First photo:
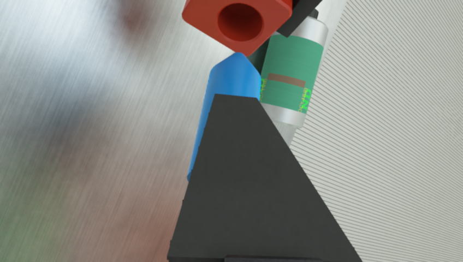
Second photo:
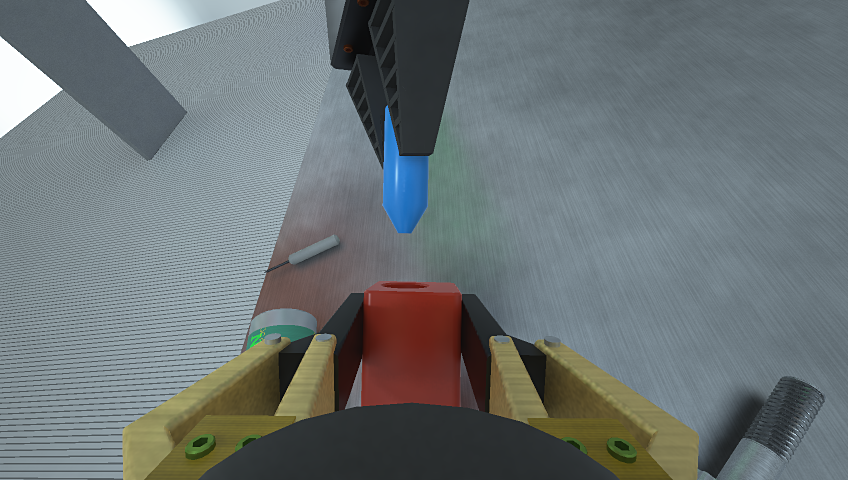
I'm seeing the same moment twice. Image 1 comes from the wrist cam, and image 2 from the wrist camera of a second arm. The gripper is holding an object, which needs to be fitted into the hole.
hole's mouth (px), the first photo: (239, 24)
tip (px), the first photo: (238, 57)
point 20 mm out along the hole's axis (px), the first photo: (235, 52)
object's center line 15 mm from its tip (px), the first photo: (234, 83)
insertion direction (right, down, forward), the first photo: [0.12, -0.83, 0.55]
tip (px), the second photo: (404, 233)
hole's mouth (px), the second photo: (405, 285)
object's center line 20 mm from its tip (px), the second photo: (405, 192)
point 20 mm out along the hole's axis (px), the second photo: (406, 244)
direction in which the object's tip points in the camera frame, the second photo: [-0.02, 1.00, -0.04]
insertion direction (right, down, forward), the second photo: [-0.02, 1.00, -0.04]
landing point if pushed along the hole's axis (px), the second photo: (403, 285)
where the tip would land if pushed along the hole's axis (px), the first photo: (243, 21)
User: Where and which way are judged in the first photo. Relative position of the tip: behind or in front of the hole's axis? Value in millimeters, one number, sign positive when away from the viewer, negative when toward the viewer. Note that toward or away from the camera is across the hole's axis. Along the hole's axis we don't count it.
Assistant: -2.1
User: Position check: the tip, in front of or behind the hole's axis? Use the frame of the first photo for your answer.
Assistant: in front
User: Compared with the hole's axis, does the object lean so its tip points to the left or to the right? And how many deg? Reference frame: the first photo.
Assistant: 0°
